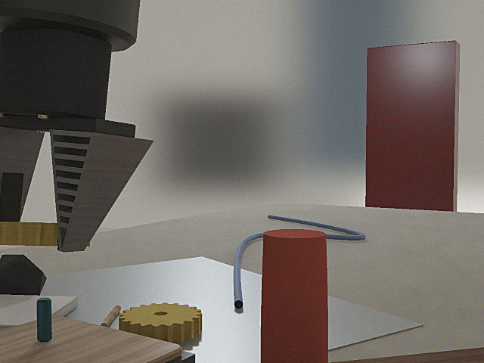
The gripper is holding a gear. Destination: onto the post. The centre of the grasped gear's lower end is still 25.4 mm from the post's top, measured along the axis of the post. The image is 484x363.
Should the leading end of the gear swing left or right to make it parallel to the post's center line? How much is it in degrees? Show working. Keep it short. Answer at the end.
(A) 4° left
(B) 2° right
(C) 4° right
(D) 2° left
Leading end at (37, 245)
10 mm back along its center line: (39, 224)
If it were straight, that would be at (37, 224)
The difference has a component of 1.7 px right
At about 2.27 px/mm, that's 1.7 / 2.27 = 0.7 mm
Its rear end leans asin(0.7 / 10) = 4° that way, so its leading end points left
=> C
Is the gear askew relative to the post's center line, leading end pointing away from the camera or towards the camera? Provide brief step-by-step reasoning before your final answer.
If it were straight, the gear would be seen about 81° from end-on
It's seen about 90° from end-on
Its rear end leans 90 - 81 = 9° away from the camera, so its leading end points towards the camera
=> Towards
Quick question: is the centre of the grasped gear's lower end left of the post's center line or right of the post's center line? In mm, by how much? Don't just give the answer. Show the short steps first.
Leading end at (37, 245), post at (44, 298)
Gap along the axis ≈ 25.4 mm
Pushed straight on, it lands at (38, 299)
Its miss has a component of 5.3 px left
Scale that way ≈ 2.26 px/mm
Offset = 5.3 / 2.26 = 2.3 mm
=> Left, 2.3 mm
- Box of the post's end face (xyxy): [38, 297, 49, 300]
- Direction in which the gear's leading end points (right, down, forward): [-0.02, 0.99, -0.13]
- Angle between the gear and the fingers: 10°
